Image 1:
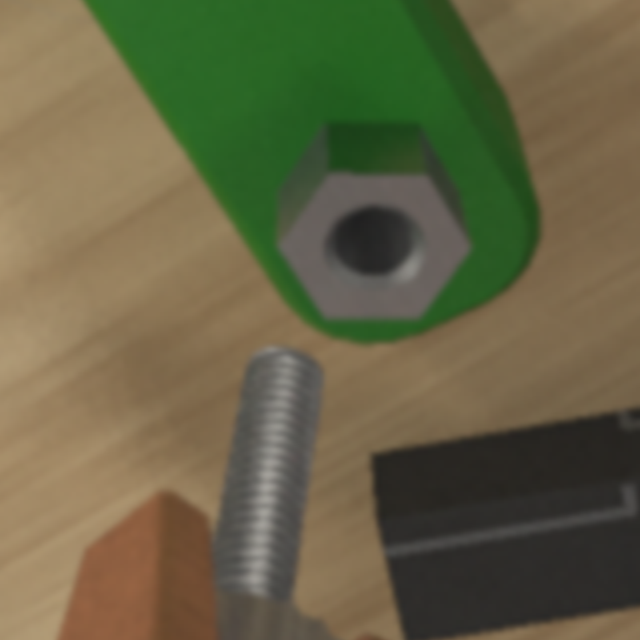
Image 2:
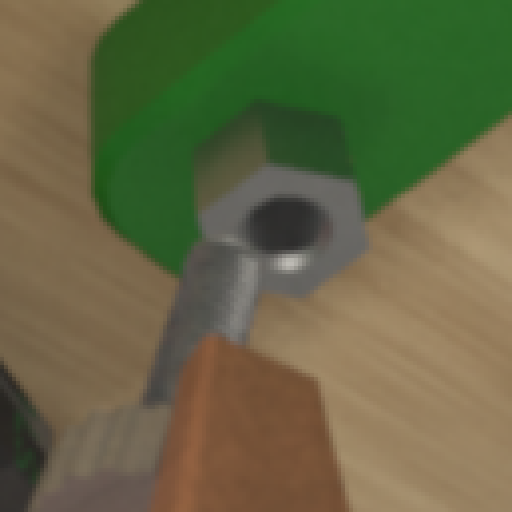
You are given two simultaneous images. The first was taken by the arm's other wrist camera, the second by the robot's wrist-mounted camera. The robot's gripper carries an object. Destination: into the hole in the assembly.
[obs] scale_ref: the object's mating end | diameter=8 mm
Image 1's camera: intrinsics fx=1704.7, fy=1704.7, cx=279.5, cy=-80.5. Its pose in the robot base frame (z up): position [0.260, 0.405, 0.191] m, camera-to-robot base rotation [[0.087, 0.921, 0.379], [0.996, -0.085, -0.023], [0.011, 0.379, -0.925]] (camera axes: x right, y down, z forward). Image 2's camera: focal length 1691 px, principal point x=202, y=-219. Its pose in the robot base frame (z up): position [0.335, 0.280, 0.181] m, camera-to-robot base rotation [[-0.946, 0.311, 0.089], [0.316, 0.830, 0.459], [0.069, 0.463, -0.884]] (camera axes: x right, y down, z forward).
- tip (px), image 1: x=285, y=370
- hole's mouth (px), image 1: x=374, y=247
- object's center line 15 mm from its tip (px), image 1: x=263, y=504
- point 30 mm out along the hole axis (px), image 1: x=396, y=441
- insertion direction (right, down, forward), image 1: [-0.01, -0.38, 0.93]
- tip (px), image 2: x=225, y=267
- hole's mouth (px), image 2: x=285, y=233
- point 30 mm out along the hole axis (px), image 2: x=322, y=460
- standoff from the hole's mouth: 1.28 cm
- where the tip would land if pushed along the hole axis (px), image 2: x=215, y=180
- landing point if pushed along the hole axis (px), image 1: x=283, y=293

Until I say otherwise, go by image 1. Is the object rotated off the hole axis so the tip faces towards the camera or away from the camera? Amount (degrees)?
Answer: 13° towards

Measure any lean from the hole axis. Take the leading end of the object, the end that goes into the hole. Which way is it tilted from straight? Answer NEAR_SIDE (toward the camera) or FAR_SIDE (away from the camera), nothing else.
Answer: NEAR_SIDE

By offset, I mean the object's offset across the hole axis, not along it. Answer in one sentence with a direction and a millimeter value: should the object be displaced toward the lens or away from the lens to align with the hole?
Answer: It should be displaced 4.9 mm toward the lens.

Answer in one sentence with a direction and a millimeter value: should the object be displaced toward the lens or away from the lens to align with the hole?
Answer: It should be displaced 4.9 mm toward the lens.

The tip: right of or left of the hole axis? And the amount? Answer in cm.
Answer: 0.97 cm left
